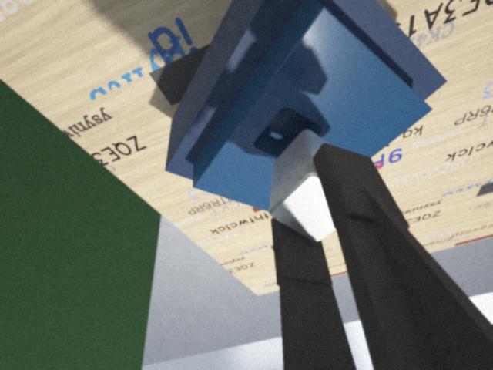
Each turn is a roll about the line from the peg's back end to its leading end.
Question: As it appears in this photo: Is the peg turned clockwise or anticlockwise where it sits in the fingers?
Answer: clockwise
